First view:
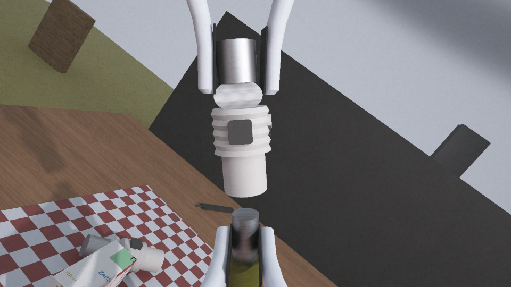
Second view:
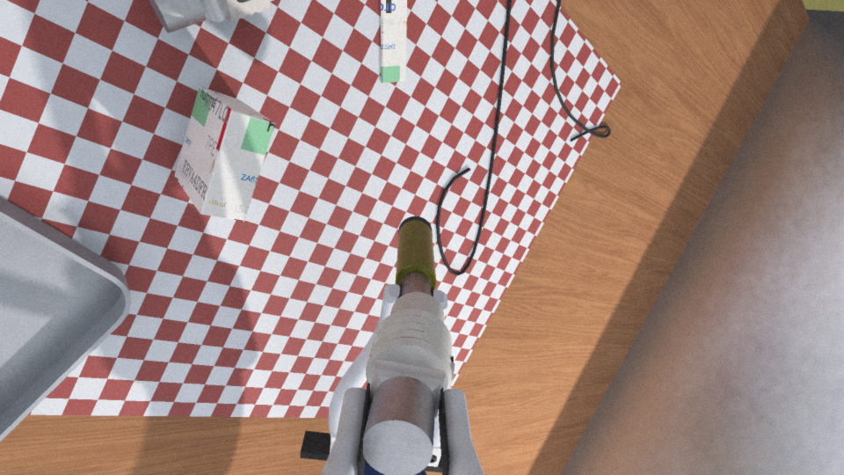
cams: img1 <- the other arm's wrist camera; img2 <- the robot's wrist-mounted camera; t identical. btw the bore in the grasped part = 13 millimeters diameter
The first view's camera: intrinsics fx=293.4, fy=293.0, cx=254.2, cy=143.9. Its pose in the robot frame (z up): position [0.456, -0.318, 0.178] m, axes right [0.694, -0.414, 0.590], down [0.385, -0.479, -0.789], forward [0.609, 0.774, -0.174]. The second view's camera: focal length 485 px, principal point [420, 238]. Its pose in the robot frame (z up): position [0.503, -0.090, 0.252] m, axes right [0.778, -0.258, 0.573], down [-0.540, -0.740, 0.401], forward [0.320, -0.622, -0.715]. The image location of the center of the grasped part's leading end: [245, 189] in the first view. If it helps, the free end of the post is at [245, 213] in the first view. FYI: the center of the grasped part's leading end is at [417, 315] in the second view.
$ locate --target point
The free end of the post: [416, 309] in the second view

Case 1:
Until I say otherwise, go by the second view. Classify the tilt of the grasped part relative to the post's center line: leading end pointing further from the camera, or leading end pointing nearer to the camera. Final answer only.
Further
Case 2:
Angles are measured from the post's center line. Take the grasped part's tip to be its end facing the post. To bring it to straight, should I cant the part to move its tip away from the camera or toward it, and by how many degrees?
Tip toward the camera, 3°
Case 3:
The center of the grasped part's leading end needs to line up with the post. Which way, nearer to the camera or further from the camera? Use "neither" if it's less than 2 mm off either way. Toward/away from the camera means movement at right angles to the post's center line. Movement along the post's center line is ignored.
Further
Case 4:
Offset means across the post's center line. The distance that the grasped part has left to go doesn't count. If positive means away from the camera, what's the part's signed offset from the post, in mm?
-3.7 mm
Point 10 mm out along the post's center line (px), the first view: [246, 193]
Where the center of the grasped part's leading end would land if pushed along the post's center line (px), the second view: [417, 301]
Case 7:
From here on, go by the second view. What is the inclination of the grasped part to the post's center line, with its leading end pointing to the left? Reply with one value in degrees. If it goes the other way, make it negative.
-5
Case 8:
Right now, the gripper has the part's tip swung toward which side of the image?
Right
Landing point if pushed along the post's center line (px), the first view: [245, 210]
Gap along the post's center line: 10.2 mm
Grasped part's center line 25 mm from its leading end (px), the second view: [411, 354]
